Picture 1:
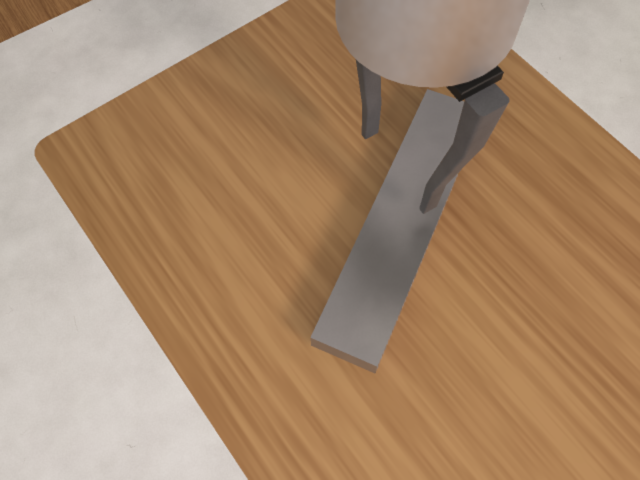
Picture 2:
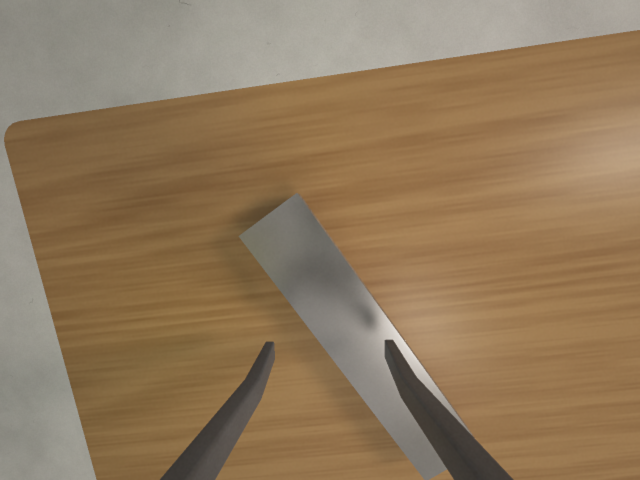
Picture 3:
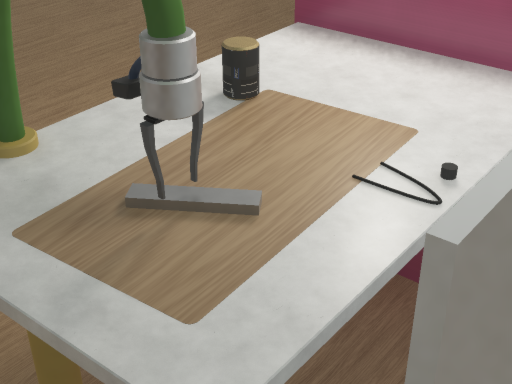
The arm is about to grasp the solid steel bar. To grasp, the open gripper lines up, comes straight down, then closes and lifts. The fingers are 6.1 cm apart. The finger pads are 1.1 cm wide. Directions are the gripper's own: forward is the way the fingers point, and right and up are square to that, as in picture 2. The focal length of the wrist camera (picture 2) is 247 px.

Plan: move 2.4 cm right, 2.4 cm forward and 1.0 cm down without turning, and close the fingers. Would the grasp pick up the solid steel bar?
No.
